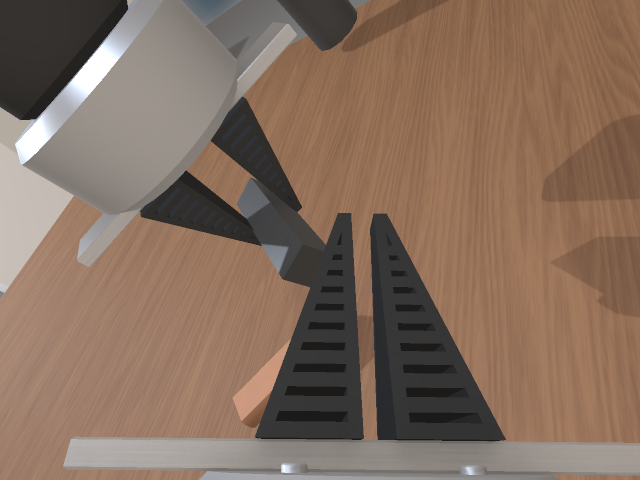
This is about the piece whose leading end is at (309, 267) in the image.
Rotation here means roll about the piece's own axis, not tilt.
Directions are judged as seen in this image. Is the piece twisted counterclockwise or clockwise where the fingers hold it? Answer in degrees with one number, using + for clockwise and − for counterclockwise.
-16
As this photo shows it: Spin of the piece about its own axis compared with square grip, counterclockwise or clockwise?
counterclockwise
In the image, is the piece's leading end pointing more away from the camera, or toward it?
toward
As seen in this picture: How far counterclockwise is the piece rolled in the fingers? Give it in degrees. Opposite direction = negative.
16
